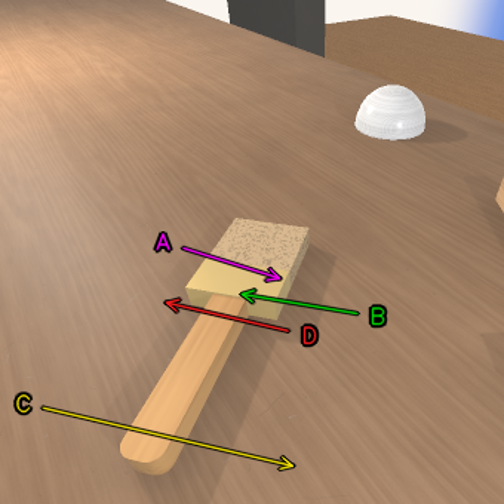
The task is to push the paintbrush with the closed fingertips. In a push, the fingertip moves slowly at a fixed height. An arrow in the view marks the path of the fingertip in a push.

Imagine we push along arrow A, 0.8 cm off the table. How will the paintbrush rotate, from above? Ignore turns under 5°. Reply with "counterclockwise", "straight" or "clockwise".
clockwise
